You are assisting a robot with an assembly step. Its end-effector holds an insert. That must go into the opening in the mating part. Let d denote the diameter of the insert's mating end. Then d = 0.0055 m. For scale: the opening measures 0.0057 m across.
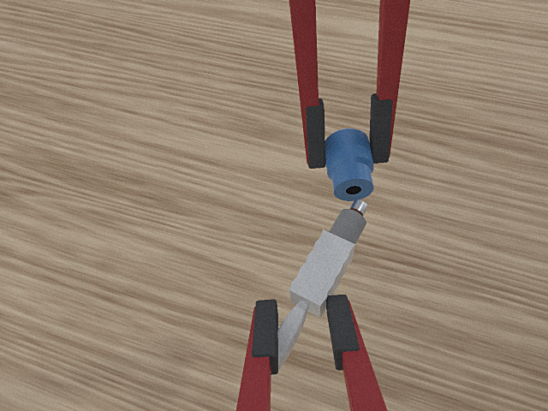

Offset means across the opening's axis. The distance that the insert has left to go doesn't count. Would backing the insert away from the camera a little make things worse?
No
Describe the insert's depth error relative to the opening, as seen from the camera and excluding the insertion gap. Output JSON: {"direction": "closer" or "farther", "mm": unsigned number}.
{"direction": "closer", "mm": 2.5}
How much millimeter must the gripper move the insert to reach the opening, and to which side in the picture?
1.7 mm to the left
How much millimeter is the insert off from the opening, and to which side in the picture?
1.7 mm to the right
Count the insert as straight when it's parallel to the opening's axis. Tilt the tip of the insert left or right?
Left
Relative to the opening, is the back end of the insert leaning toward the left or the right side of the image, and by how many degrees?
Toward the left side, 32 degrees
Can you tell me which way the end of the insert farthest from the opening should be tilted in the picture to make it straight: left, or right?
Right
